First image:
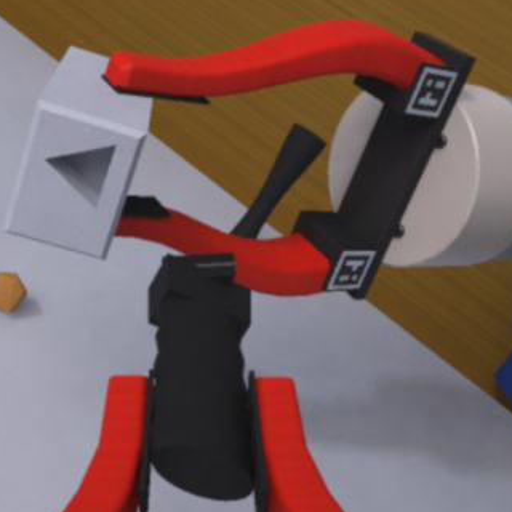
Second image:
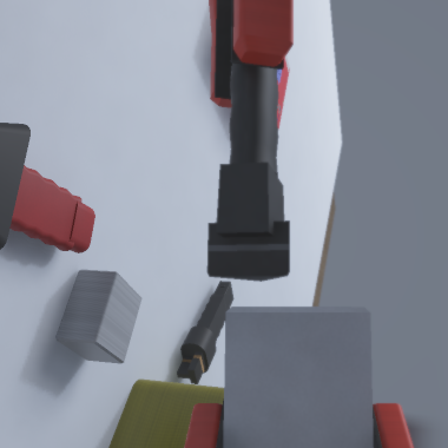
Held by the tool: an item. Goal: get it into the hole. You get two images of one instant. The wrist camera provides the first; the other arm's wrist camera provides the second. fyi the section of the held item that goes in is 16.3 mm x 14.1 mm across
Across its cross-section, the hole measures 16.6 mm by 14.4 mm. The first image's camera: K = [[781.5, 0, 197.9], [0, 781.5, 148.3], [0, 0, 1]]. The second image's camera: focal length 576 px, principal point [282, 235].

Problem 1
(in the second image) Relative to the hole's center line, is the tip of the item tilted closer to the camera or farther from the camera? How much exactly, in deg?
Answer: 0°
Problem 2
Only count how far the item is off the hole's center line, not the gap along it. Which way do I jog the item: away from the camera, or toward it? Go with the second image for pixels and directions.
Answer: away
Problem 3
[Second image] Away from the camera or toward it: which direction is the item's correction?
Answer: Away from the camera.
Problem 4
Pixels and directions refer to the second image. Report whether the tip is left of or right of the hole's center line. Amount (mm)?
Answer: 14 mm left
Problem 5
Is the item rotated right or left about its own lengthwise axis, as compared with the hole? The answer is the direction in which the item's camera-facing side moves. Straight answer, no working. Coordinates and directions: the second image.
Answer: Left
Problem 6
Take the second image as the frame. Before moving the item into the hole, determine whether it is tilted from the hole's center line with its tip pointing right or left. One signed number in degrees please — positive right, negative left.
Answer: 0
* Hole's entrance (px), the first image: [85, 171]
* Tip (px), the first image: [198, 271]
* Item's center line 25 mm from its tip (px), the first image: [200, 334]
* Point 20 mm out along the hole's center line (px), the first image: [73, 209]
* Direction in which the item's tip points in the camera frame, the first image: [-0.01, -0.36, 0.93]
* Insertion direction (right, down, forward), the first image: [-0.01, -0.36, 0.93]
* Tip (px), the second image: [252, 278]
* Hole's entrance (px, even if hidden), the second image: [314, 307]
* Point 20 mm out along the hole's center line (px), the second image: [313, 229]
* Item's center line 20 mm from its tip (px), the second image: [253, 181]
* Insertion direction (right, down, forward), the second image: [0.00, 0.99, -0.15]
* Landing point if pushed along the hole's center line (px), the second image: [252, 303]
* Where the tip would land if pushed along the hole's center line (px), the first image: [198, 260]
